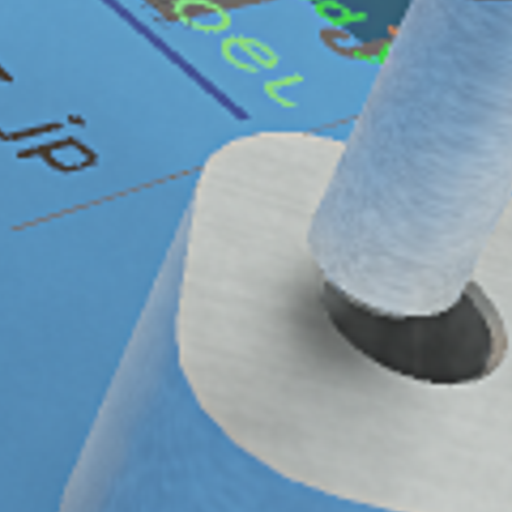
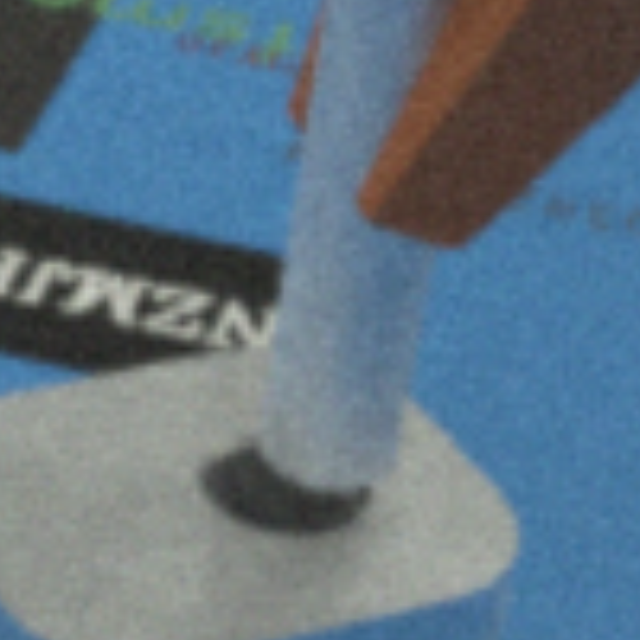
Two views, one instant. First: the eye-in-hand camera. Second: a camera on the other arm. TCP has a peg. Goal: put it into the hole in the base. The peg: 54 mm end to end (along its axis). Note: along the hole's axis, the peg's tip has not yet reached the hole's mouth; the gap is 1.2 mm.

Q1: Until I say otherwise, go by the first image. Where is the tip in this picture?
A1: [376, 277]

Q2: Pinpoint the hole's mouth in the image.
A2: [413, 308]

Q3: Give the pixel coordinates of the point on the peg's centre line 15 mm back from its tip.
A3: [467, 89]

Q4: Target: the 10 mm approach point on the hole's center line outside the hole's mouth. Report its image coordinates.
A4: [475, 189]

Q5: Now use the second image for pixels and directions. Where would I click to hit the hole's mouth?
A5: [284, 482]

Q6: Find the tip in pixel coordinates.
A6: [324, 465]

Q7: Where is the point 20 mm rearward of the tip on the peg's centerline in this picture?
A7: [361, 246]

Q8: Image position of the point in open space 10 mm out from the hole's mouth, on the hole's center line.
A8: [299, 375]

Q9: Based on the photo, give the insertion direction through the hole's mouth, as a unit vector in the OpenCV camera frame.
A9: [-0.04, 0.83, 0.56]

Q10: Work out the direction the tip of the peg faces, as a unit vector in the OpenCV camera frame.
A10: [-0.06, 0.83, 0.56]

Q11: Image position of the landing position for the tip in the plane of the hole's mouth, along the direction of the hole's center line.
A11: [322, 477]

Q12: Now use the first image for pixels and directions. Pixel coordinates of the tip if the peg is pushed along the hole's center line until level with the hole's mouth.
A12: [369, 291]

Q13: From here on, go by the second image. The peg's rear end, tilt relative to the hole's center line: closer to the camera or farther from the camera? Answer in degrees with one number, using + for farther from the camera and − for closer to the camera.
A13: 0

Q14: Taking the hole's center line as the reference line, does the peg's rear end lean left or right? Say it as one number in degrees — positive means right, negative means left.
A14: 1

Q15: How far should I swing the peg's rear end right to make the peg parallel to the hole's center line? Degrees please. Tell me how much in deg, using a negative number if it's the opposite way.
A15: -1

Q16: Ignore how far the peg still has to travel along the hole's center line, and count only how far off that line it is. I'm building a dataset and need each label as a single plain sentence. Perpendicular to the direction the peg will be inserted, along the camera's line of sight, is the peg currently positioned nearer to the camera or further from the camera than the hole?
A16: It is positioned further from the camera.

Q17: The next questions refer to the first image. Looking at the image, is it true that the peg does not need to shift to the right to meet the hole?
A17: No

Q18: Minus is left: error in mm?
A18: -3.1 mm
